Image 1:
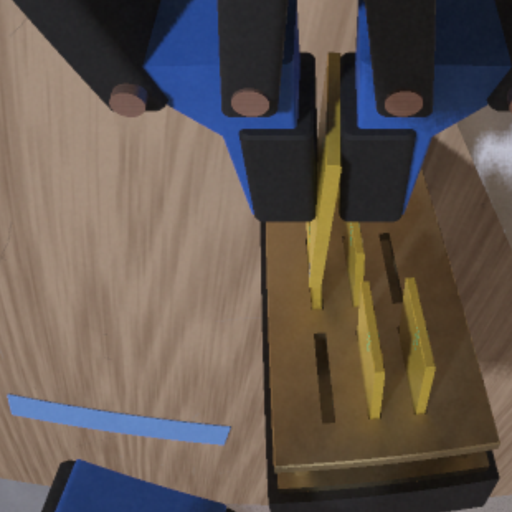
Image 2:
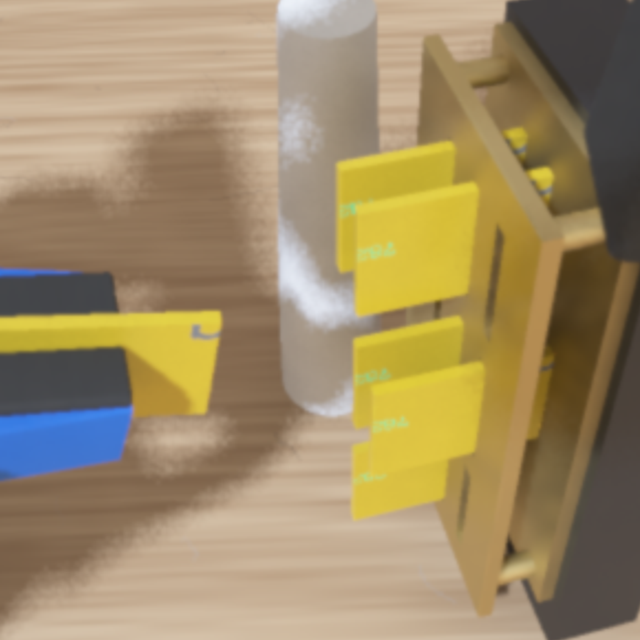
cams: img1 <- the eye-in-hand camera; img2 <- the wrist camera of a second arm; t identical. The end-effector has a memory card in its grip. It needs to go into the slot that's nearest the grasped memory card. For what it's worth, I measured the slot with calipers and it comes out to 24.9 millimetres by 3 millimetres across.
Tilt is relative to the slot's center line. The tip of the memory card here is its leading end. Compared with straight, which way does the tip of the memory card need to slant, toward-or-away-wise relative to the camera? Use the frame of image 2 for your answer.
Toward the camera

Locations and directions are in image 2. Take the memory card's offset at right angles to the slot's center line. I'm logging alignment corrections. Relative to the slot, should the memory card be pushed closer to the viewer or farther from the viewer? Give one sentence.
It should be pushed closer to the viewer.

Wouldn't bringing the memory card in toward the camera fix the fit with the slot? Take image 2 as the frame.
Yes

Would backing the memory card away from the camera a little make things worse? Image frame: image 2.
Yes

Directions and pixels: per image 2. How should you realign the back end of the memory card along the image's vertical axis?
Tilt it down

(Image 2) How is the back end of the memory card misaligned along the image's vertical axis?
Tilted up

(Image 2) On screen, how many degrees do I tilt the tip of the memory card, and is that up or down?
10°, up

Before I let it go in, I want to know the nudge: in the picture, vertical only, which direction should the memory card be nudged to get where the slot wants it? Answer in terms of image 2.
Up

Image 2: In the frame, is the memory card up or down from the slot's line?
It's down from the line in the frame.

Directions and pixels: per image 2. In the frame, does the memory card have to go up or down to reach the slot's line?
It has to go up in the frame.
